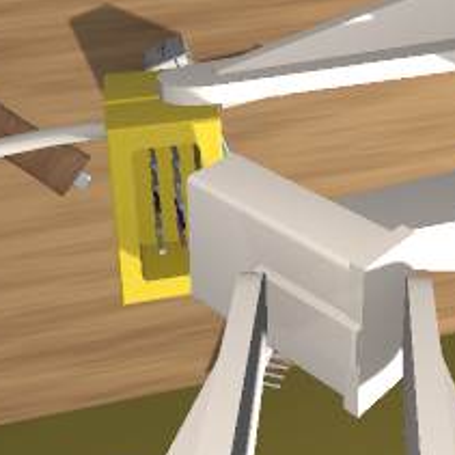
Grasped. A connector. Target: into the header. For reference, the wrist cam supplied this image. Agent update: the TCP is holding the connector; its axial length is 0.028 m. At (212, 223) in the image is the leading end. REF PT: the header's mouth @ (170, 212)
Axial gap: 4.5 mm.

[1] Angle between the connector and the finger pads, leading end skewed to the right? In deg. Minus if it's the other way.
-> -51
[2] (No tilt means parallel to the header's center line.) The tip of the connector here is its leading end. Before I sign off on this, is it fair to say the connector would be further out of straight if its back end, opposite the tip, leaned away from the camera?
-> Yes
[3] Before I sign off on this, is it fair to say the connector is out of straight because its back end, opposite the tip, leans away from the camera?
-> Yes
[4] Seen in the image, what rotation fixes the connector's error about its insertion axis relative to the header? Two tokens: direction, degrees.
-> clockwise 2
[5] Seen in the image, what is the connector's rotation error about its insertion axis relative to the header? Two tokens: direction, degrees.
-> anticlockwise 2
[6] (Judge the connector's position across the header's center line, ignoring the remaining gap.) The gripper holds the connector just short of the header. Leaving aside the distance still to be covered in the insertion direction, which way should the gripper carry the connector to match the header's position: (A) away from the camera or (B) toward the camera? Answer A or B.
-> B
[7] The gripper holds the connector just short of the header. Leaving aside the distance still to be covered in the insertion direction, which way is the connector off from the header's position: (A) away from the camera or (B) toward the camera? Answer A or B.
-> A
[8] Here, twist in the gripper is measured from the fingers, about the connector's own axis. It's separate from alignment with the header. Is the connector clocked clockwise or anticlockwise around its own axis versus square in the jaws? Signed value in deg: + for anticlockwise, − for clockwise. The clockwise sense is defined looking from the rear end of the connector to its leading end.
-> -1
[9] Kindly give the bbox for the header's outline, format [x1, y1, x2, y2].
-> [130, 142, 209, 282]
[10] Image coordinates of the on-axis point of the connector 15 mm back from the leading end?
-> (298, 273)
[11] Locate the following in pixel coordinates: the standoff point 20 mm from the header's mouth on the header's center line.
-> (184, 282)
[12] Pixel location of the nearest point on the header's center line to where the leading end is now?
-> (173, 226)
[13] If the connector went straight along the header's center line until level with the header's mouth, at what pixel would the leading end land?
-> (208, 210)
